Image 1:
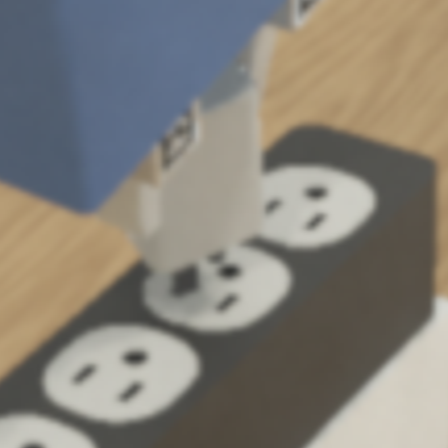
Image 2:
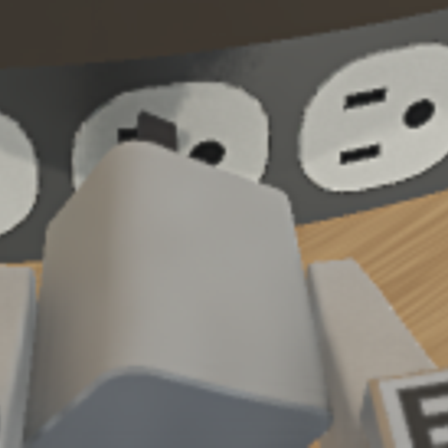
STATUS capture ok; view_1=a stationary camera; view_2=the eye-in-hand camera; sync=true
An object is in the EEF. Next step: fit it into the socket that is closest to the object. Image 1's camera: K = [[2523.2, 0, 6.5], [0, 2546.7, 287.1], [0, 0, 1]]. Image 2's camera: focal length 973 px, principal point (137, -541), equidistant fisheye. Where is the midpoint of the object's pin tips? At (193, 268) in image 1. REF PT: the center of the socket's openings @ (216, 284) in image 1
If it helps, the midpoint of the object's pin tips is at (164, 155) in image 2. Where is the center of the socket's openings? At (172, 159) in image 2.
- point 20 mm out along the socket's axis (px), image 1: (213, 211)
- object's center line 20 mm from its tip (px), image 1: (187, 206)
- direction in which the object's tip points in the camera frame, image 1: [0.13, 0.69, 0.71]
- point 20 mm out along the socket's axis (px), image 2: (202, 229)
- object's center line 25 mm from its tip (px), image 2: (168, 260)
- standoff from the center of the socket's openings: 4.3 mm
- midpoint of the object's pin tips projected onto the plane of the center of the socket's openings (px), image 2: (159, 141)
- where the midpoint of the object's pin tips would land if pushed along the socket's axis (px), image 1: (194, 283)
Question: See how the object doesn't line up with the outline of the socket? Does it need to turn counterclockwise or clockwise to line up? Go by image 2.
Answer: counterclockwise
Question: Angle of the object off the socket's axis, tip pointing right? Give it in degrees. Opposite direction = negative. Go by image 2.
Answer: 12
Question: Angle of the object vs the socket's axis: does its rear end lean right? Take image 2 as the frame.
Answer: no
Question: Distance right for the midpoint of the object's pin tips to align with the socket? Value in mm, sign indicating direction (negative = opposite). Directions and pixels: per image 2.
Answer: 0.9
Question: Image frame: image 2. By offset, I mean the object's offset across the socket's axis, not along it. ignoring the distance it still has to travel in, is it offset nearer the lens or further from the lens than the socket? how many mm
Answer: nearer the lens, 4.9 mm
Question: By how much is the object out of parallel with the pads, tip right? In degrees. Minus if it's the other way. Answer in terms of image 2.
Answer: 0
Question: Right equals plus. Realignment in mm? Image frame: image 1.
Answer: 5.0 mm
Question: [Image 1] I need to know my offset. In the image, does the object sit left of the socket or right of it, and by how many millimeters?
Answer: Left of it, 5.0 mm
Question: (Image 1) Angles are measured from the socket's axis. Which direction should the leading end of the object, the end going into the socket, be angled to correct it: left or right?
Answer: left
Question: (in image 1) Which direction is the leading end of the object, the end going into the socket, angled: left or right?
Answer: right
